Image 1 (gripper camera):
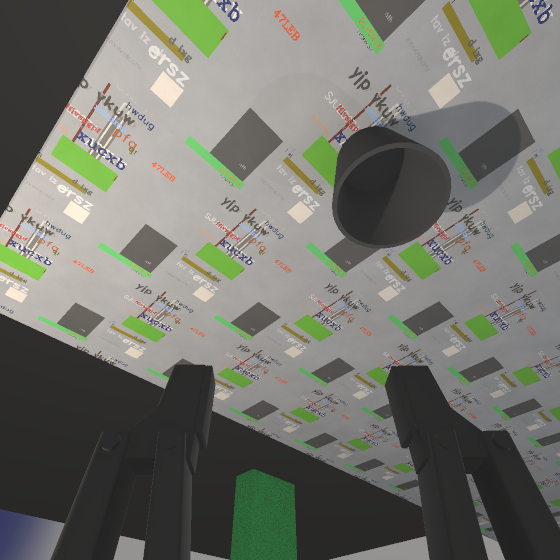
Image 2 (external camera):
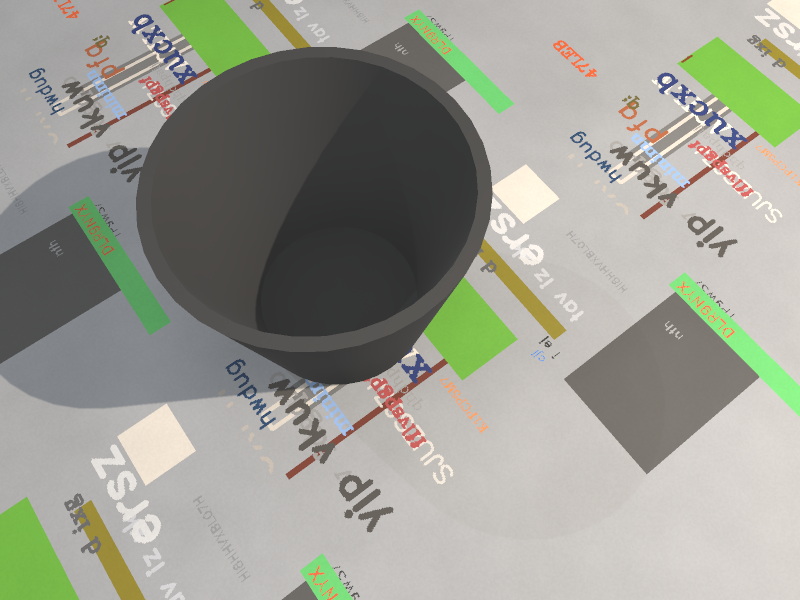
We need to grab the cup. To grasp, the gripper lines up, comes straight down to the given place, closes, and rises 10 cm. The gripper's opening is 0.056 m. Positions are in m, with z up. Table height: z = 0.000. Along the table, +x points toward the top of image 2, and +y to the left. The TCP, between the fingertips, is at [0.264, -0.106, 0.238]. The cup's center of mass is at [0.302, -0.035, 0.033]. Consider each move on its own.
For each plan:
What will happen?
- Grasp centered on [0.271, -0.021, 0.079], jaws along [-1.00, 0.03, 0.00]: The fingers miss it, and close on air.
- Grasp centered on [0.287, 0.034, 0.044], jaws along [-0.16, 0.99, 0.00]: A finger hits the cup on the way in.
